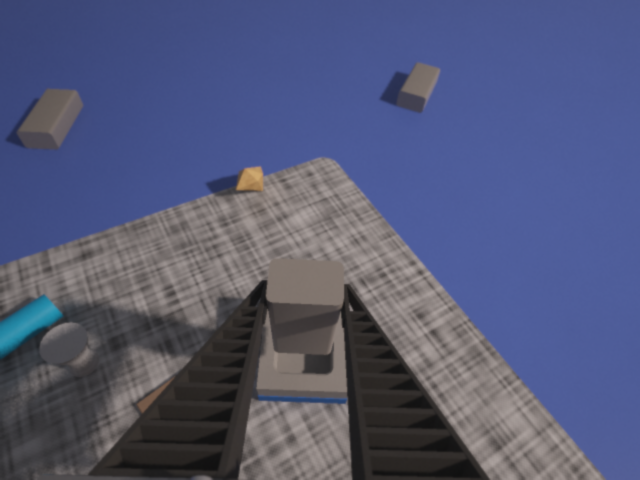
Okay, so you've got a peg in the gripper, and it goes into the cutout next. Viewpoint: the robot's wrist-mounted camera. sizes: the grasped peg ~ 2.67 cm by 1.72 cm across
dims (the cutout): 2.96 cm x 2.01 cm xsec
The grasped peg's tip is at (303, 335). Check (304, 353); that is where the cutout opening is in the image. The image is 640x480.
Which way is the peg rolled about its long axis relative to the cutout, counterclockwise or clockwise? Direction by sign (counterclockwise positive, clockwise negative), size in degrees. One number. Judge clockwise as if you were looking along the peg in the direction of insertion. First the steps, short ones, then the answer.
Across its tip, its midline runs from (274, 334) to (331, 336)
Matched to the cutout, that would run from (274, 334) to (331, 336)
So it's rolled about 0°
=> 0
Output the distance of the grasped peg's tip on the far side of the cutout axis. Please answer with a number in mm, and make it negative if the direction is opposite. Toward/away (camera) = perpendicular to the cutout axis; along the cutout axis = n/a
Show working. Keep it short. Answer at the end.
Tip at (303, 335), cutout at (304, 353)
Gap along the axis ≈ 30.9 mm
Pushed straight in, it lands at (302, 354)
Its miss has a component of 1.1 px closer to the camera
Scale that way ≈ 1.86 px/mm
Offset = 1.1 / 1.86 = 0.6 mm
=> -0.6
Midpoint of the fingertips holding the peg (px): (305, 286)
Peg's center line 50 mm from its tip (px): (305, 291)
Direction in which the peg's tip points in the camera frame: [-0.06, 0.51, 0.86]
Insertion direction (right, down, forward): [-0.06, 0.51, 0.86]
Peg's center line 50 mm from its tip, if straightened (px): (305, 291)
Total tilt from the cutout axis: 0 deg
